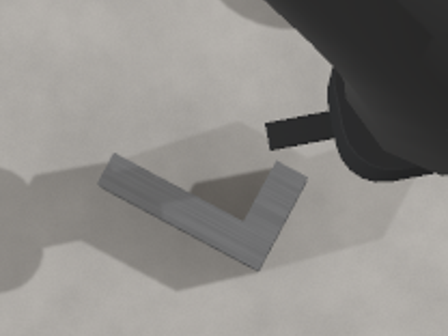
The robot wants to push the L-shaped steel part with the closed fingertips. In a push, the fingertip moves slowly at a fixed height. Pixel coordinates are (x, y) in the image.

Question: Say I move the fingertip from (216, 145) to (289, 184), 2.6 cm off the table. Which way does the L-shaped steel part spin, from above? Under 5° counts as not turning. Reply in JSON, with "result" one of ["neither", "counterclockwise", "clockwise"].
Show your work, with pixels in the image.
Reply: In the image, it goes mostly right.
The center of mass is at (211, 210).
The push's line passes above the center of mass.
Pushing right, above the center of mass, turns it clockwise.
Answer: {"result": "clockwise"}
